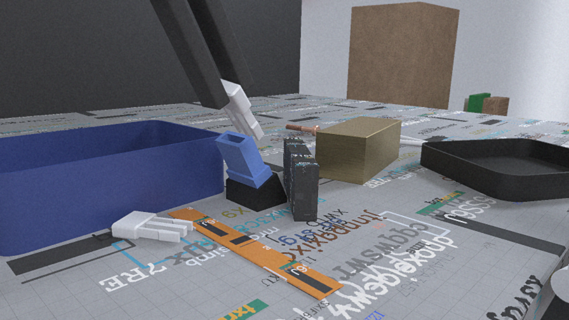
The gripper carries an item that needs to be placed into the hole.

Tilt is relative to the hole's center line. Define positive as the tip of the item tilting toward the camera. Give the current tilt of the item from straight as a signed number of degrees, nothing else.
-15

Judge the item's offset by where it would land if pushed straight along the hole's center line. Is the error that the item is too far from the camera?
No

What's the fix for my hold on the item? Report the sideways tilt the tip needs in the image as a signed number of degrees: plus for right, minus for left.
-6°

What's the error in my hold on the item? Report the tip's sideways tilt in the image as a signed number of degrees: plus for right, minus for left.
6°

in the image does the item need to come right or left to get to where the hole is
left
